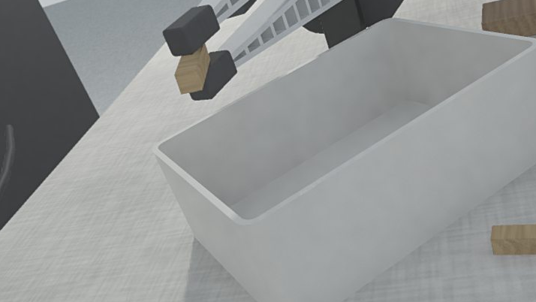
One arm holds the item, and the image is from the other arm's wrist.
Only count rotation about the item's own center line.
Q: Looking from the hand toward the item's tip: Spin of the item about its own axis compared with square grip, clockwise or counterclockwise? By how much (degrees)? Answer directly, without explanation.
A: 5° counterclockwise

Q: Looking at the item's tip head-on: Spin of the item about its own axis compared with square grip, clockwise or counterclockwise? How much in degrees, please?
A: 5° clockwise
